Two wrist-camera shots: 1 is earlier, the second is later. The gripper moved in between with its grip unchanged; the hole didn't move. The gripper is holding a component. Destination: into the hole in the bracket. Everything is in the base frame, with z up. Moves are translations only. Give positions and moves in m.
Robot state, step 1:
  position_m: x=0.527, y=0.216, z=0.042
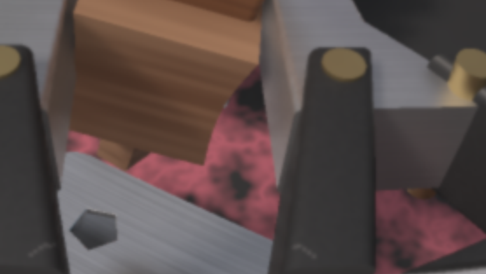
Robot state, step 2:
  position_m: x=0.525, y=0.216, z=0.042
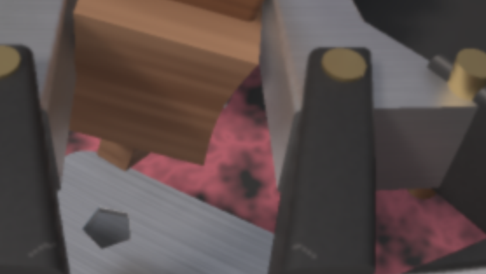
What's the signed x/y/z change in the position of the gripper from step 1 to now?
x=-0.002, y=0.000, z=0.000
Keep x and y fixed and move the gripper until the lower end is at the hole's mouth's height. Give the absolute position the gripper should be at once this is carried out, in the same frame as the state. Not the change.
x=0.525, y=0.216, z=0.018
